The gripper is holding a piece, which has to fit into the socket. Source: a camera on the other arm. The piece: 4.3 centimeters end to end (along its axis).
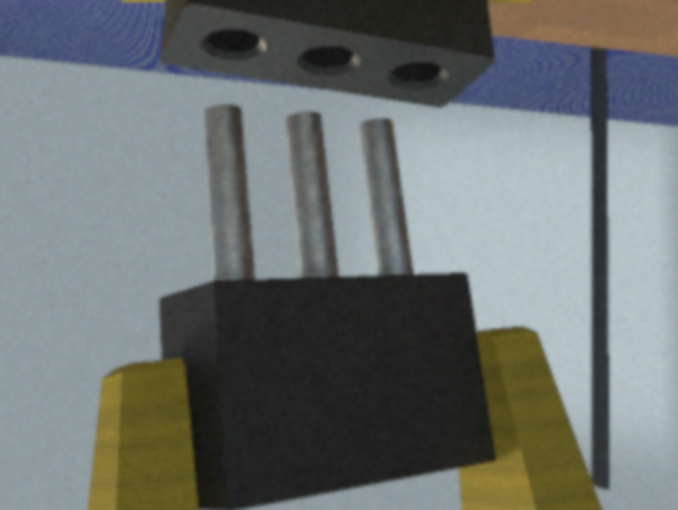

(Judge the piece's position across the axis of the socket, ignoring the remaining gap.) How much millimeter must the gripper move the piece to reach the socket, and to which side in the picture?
3.2 mm to the right
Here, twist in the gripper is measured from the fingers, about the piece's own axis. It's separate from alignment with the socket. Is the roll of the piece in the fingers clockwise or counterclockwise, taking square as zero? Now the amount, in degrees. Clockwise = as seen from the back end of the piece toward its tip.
Clockwise, 12 deg
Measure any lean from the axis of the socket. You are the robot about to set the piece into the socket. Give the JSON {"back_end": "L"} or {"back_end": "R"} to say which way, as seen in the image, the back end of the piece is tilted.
{"back_end": "R"}
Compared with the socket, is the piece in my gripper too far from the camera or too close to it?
It's too far from the camera.
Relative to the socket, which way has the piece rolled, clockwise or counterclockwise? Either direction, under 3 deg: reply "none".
Clockwise
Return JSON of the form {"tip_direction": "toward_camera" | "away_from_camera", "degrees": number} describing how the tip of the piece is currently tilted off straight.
{"tip_direction": "toward_camera", "degrees": 10}
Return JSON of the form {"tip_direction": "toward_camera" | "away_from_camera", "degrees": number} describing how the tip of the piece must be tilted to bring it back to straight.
{"tip_direction": "away_from_camera", "degrees": 10}
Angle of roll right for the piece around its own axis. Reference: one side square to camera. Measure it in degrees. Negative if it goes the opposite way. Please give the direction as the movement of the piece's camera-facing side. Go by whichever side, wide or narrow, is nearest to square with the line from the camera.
+36
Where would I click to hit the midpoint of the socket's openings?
(328, 61)
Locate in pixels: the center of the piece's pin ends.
(303, 116)
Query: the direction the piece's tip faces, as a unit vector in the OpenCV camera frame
[-0.11, -0.93, 0.36]
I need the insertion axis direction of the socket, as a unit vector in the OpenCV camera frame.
[-0.01, -0.86, 0.52]
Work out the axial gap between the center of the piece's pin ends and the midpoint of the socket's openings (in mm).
2.7 mm
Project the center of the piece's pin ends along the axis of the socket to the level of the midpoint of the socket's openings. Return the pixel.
(303, 97)
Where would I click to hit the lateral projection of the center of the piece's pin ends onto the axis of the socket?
(328, 80)
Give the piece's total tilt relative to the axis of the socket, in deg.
11 deg
